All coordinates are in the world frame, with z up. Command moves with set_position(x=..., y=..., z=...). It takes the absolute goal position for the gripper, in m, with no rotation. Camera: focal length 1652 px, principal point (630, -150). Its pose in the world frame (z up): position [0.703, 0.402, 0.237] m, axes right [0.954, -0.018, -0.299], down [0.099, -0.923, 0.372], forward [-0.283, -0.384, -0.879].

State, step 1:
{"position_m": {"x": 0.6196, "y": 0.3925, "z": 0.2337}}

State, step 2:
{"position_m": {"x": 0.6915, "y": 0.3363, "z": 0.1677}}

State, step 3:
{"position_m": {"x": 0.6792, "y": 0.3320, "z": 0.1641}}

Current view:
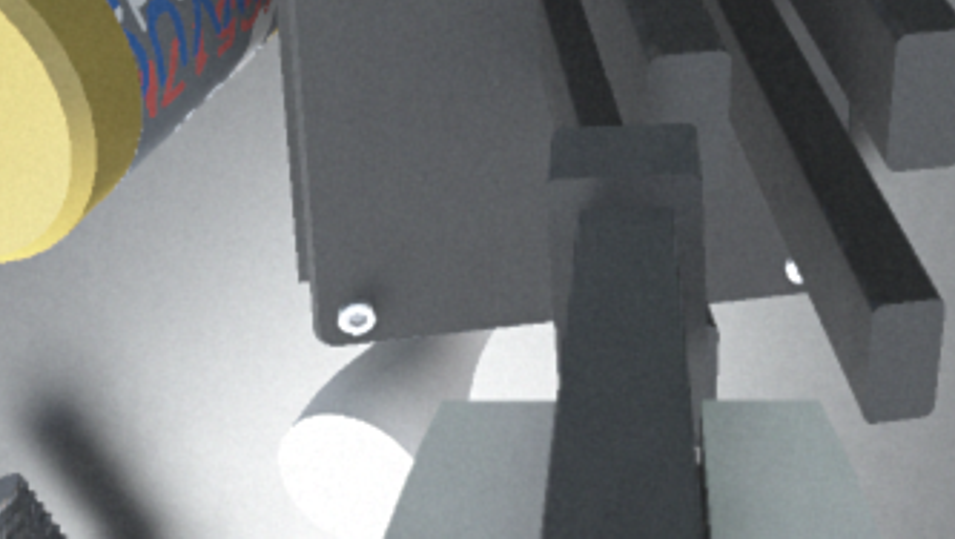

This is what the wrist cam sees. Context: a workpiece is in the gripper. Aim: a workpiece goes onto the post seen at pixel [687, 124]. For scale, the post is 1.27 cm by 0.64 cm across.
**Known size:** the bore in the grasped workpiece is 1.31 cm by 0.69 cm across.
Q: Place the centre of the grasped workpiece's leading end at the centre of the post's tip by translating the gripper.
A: set_position(x=0.6812, y=0.3359, z=0.1552)
